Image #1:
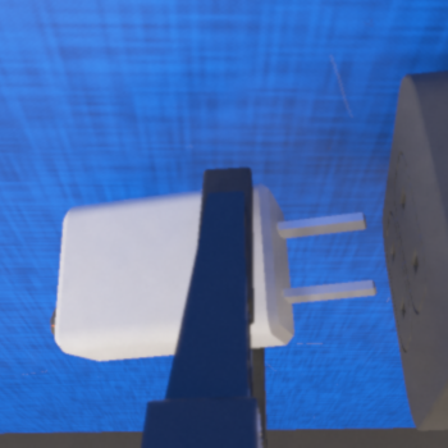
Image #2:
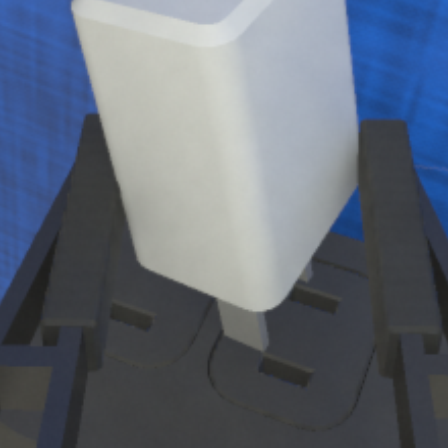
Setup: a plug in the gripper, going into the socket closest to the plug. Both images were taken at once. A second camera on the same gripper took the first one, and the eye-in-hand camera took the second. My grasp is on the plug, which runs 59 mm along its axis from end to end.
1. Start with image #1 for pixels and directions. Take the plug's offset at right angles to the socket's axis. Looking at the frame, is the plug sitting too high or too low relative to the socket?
Too low
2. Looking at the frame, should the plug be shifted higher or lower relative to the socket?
Higher
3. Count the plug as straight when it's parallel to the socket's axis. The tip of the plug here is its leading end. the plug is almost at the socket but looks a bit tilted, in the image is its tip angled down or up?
its tip is angled up.
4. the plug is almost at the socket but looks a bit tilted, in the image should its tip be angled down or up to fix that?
its tip should be angled down.
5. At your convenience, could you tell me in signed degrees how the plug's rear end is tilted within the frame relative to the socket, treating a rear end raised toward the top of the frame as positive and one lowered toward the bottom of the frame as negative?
-3°
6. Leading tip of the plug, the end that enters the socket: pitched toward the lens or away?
Toward the lens
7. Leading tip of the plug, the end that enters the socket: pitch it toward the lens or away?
Away
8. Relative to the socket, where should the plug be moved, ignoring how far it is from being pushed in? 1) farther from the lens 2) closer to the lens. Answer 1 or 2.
2
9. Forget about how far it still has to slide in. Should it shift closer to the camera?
Yes
